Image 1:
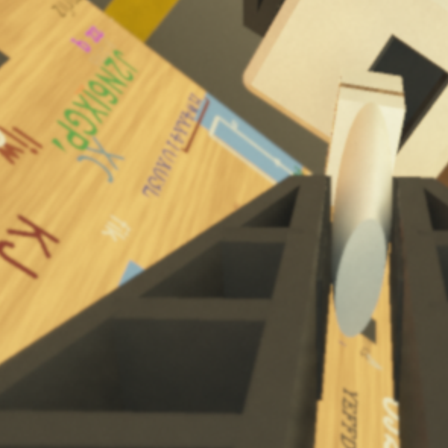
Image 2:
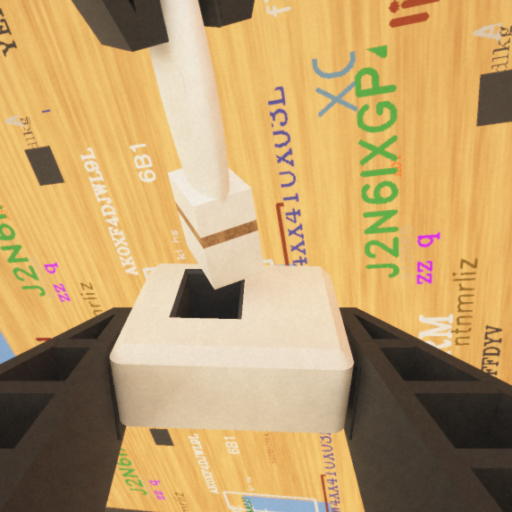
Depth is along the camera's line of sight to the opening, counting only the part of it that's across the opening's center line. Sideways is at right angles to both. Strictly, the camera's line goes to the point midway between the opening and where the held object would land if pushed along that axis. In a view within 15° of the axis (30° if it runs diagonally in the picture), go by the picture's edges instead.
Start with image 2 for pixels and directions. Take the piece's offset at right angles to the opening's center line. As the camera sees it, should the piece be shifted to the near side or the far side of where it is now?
the near side
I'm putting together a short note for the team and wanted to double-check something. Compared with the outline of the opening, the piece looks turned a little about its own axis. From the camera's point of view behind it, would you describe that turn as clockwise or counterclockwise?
Counterclockwise
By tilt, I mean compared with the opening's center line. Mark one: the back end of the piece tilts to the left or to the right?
left
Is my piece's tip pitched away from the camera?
Yes.
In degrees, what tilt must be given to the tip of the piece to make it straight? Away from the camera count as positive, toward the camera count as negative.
-8°
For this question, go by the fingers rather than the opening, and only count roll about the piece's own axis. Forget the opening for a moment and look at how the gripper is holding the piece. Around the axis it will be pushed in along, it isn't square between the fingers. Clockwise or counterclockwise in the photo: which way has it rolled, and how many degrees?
clockwise, 8 degrees
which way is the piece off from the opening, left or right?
right
